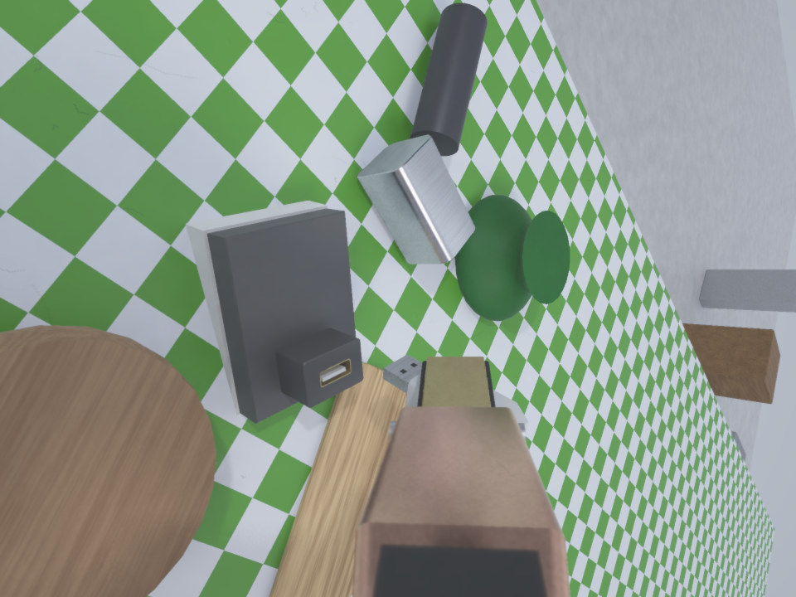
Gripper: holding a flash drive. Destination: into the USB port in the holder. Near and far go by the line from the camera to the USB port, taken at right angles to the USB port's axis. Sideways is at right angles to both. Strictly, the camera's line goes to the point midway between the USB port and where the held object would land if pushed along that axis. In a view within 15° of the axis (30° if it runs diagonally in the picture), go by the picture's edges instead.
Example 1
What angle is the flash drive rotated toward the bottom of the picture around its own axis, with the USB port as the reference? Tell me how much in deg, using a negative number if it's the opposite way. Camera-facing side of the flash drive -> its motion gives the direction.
0
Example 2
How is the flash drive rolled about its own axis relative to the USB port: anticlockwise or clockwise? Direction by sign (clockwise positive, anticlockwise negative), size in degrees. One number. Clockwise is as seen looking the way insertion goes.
0
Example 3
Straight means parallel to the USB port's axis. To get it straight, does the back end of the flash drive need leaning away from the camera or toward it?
Toward the camera
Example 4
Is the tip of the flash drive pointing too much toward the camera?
Yes
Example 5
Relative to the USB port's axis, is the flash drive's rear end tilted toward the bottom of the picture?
yes
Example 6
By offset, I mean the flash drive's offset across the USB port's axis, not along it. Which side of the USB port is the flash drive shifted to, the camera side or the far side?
The far side, 11.8 mm.
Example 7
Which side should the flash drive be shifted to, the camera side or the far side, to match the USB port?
The camera side, 11.8 mm.
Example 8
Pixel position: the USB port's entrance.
(335,372)
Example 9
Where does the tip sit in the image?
(394,366)
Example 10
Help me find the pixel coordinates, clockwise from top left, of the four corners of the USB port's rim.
(319,373), (349,359), (350,372), (321,386)
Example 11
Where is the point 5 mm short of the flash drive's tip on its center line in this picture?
(406,372)
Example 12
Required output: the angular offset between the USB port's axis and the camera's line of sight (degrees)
45°
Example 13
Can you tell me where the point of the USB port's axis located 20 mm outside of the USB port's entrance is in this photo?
(378,392)
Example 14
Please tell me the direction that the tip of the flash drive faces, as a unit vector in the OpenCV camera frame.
[-0.75, -0.37, 0.55]
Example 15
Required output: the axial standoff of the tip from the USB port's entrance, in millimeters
12.3 mm
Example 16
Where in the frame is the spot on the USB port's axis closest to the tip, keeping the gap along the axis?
(360,384)
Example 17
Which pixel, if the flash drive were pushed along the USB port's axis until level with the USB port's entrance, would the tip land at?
(369,355)
